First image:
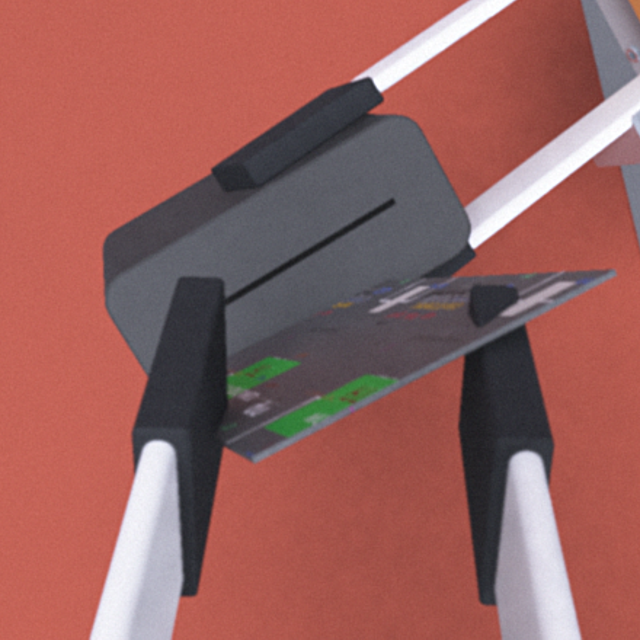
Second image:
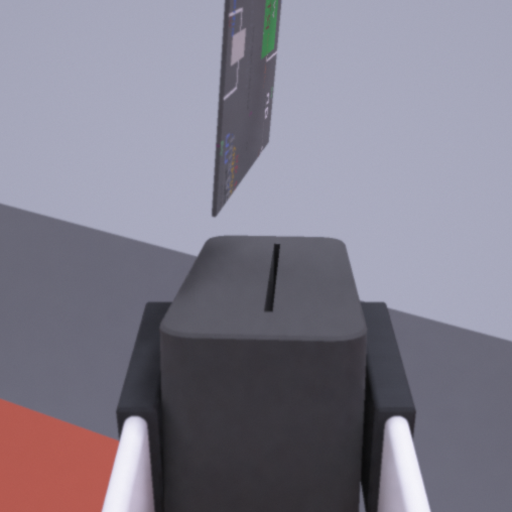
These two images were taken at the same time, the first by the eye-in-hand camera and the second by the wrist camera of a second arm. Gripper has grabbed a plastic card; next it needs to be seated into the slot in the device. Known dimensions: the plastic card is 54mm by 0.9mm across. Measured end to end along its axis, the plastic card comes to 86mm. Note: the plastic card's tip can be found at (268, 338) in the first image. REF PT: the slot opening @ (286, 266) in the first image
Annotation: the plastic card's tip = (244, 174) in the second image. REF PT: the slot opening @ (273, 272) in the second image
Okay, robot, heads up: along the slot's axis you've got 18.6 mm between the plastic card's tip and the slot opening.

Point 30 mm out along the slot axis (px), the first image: (312, 288)
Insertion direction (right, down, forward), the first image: [-0.22, -0.12, 0.97]
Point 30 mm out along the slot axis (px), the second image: (275, 124)
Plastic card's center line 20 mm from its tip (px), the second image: (251, 81)
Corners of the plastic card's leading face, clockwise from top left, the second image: (264, 143), (267, 144), (217, 215), (213, 214)
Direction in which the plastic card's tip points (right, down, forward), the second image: [-0.09, 0.90, 0.42]
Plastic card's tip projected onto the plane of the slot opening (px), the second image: (244, 258)
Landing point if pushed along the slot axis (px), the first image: (256, 321)

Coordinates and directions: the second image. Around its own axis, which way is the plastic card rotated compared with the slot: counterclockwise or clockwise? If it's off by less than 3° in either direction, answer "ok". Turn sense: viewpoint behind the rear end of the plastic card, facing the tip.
Clockwise

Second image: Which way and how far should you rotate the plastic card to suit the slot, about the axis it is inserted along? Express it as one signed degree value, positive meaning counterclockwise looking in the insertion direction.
+8°

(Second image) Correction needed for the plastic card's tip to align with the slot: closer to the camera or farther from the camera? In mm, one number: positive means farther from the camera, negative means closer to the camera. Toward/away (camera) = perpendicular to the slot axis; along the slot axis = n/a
-11.7

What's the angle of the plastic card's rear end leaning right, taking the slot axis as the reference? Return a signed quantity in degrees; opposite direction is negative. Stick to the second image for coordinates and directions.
4

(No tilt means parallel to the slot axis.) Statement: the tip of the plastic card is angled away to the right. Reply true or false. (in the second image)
false

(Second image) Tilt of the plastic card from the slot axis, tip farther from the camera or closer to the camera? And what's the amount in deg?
11° farther

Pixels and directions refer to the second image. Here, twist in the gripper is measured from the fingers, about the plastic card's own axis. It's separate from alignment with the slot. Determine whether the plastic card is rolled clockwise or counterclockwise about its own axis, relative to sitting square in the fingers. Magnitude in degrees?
26° counterclockwise

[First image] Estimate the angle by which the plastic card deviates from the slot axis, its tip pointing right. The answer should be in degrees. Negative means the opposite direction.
-7
